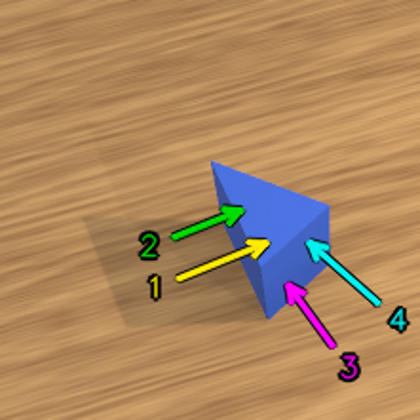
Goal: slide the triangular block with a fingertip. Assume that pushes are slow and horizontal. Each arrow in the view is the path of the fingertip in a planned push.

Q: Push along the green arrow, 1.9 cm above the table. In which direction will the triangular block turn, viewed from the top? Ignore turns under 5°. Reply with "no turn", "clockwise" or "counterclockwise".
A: clockwise

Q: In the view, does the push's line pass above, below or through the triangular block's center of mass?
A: Above it

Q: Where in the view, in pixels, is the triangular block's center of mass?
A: (270, 240)

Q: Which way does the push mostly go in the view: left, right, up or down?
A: right
